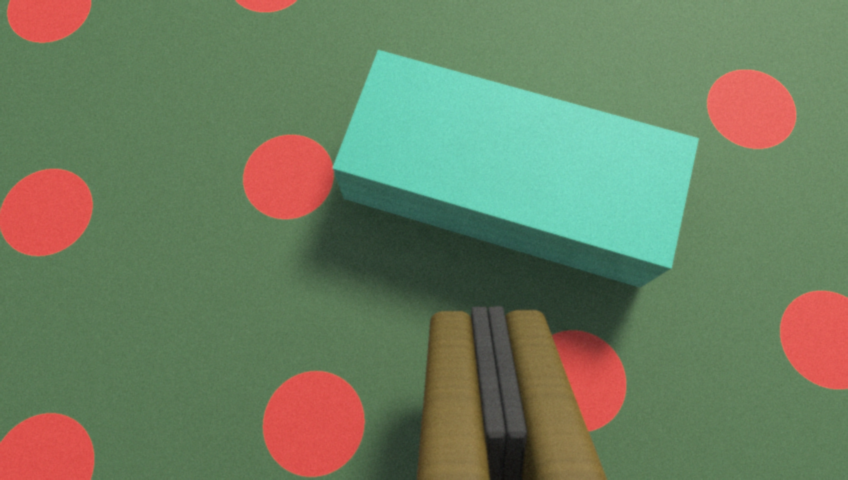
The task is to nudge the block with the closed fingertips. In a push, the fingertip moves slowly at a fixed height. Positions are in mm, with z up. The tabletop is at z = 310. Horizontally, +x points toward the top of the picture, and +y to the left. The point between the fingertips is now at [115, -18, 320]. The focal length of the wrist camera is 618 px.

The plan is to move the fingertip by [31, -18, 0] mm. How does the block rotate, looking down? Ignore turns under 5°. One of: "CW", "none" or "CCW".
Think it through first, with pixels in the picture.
The push goes from [485, 344] to [581, 174].
In the picture, it goes mostly up.
The center of mass is at [511, 170]. Projected to the push's height, it's at [512, 164].
The push's line passes right of the center of mass.
Pushing up, right of the center of mass, turns it counterclockwise.
Answer: CCW
